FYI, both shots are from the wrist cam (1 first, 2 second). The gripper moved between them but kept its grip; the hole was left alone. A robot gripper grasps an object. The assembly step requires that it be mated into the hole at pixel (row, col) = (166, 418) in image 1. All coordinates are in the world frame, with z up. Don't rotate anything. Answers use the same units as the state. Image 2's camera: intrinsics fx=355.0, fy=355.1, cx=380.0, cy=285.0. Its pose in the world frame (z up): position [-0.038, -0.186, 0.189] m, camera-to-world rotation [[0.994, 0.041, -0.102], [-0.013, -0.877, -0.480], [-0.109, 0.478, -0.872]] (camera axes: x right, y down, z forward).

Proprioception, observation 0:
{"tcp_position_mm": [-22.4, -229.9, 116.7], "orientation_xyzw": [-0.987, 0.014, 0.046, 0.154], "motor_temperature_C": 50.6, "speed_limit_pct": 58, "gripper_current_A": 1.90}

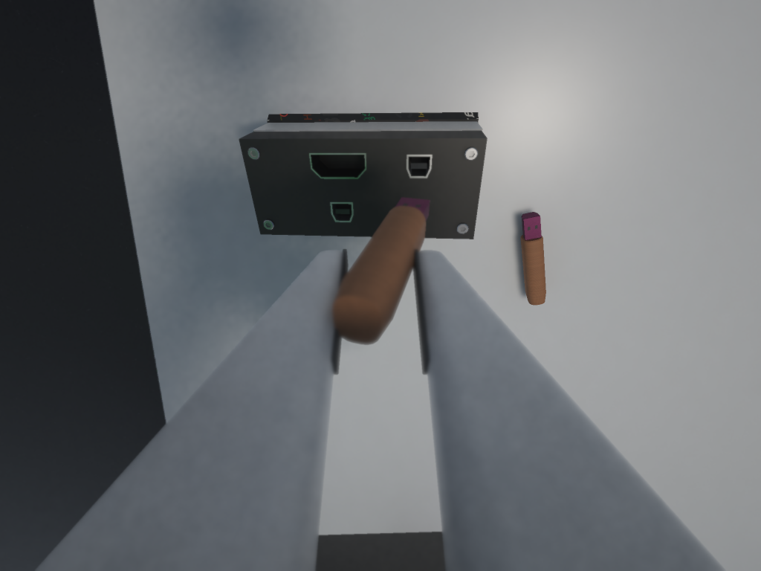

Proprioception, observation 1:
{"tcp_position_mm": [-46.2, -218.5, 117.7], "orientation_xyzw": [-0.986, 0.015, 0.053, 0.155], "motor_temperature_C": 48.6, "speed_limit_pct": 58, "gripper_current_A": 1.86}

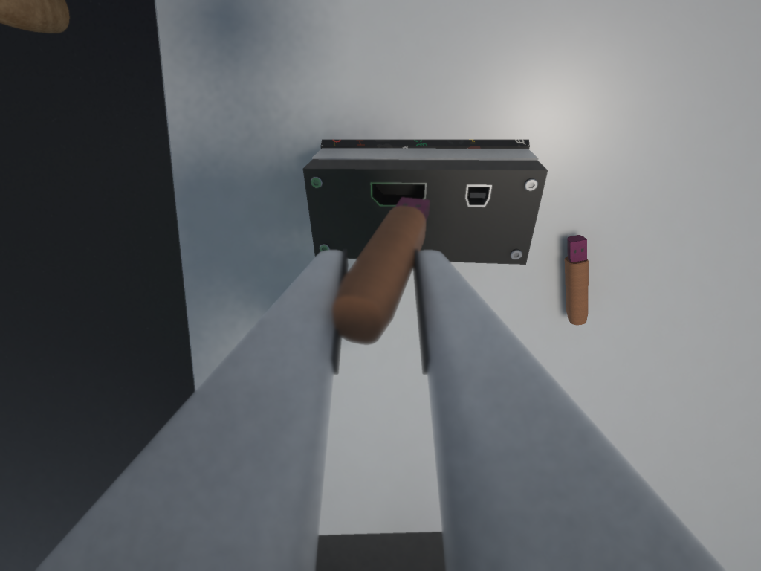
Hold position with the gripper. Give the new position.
[-46.2, -218.5, 117.7]
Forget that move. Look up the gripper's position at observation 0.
[-22.4, -229.9, 116.7]
